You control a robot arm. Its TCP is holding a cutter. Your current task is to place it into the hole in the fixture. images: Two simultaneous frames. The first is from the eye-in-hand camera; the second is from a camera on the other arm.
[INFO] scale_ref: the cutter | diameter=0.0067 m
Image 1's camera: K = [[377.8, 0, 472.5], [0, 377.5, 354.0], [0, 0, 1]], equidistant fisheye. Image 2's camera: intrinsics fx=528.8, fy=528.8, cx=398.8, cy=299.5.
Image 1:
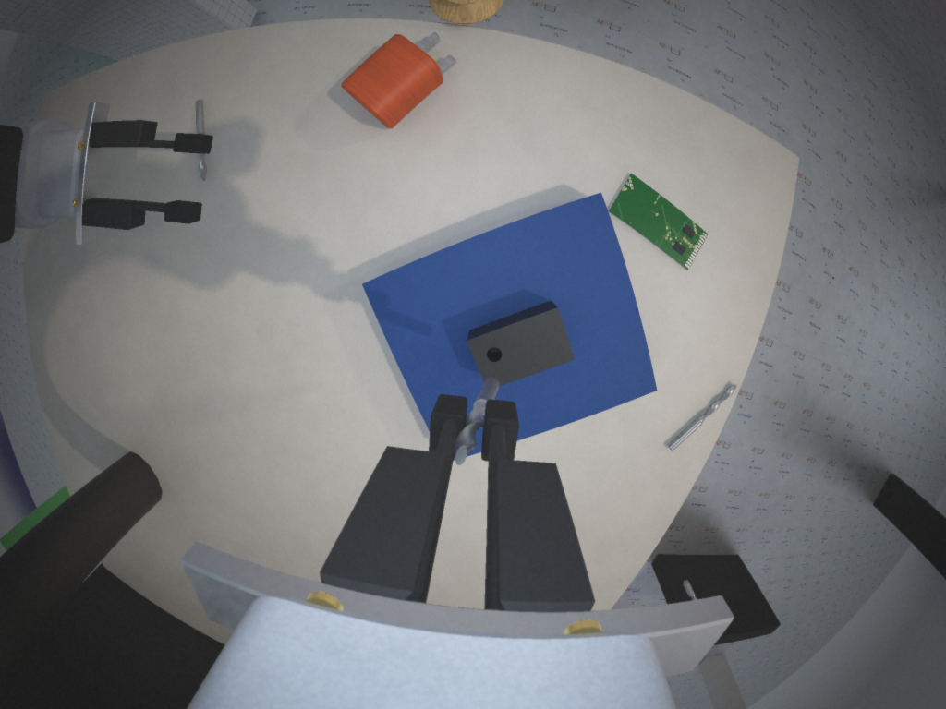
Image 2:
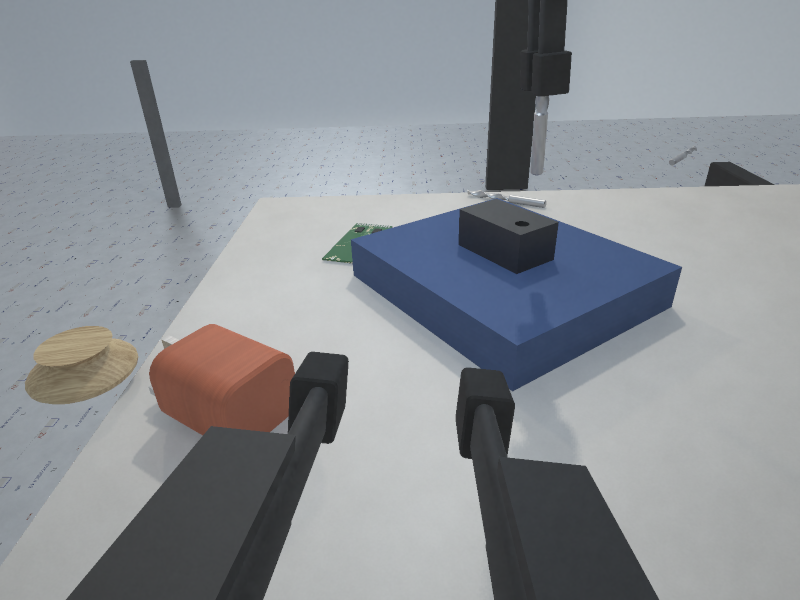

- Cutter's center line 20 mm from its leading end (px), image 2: (539, 136)
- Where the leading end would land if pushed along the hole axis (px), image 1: (492, 364)
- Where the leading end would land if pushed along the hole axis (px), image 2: (531, 223)
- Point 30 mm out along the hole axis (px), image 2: (527, 170)

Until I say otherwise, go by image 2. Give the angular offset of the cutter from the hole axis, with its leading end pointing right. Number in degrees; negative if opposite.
+1.5
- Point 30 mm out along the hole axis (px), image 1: (494, 374)
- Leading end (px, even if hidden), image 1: (492, 383)
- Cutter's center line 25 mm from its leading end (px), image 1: (484, 401)
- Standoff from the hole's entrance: 28.1 mm
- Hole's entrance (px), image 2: (522, 223)
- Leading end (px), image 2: (536, 173)

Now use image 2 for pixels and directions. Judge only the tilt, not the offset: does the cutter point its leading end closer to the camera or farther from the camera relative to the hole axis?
Farther
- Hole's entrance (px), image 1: (494, 354)
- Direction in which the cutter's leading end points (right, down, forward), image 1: [0.17, -0.21, 0.96]

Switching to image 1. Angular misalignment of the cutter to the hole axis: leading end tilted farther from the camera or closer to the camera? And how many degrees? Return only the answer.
5.1° farther
